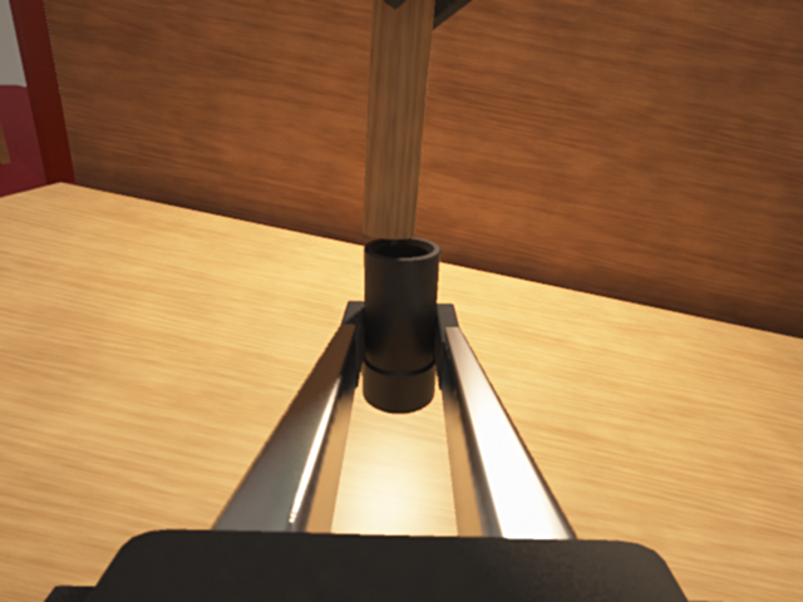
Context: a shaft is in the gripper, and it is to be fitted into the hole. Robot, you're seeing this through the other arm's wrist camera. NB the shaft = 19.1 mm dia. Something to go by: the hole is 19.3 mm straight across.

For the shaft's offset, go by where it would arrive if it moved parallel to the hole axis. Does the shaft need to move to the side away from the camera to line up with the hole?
No
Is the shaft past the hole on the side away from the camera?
Yes
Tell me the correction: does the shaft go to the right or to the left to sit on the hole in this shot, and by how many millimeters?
To the right, 5.0 millimeters
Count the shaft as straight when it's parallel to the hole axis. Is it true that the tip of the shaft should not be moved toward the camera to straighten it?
Yes
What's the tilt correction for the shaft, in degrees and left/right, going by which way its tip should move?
3.0° right
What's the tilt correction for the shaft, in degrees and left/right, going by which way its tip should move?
3.0° right
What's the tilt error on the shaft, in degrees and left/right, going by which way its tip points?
3.0° left
